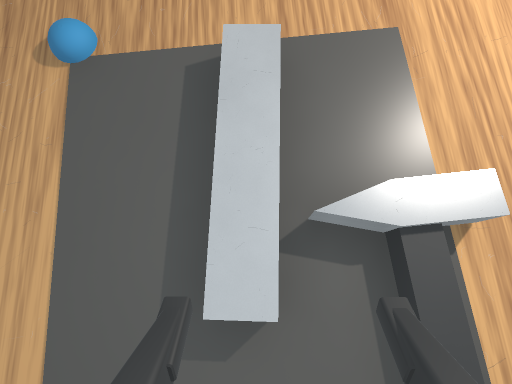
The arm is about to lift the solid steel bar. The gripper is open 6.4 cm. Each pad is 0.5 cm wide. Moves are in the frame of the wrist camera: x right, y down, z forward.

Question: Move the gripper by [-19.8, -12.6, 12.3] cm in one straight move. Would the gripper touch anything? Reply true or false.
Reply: false

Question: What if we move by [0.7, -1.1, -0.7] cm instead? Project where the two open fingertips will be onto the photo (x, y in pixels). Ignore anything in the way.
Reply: [208, 278] and [407, 278]

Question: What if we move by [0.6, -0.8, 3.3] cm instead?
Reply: [221, 258] and [361, 258]

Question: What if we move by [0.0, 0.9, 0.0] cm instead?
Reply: [192, 329] and [376, 330]

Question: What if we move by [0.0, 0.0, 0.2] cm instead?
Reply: [193, 301] and [374, 302]
